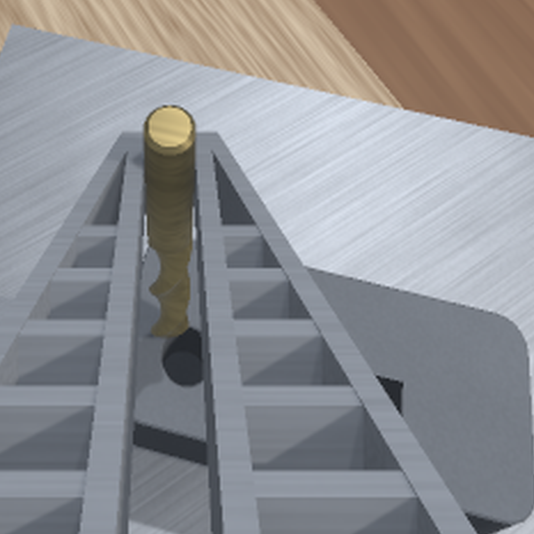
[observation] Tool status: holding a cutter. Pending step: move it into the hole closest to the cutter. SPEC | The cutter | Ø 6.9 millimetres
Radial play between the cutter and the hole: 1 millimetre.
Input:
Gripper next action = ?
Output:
Swing the cutter's rear end 6 degrees toward the bottom of the picture, pivoting on its bottom. Shift the cutter 3.0 mm right and 3.8 mm toward the bottom of the picture. Then guide it straight in.
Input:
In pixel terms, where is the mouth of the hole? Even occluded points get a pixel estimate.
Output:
[186, 356]
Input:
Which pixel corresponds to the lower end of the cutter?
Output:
[169, 327]
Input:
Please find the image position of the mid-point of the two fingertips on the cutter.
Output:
[169, 164]
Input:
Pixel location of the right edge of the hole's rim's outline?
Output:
[212, 356]
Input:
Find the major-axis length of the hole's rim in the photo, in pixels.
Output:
59
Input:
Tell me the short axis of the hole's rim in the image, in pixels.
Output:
50
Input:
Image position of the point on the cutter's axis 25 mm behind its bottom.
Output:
[169, 266]
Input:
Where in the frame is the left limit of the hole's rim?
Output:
[161, 355]
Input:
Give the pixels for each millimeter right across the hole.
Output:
5.8
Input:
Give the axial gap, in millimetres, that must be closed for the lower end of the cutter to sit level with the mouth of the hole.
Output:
Unclear when looking along the axis: probably 0 to 6 mm. A look from the side would help.
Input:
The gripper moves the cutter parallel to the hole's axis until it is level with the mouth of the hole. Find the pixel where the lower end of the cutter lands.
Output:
[169, 330]
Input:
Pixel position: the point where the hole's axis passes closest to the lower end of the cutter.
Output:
[187, 353]
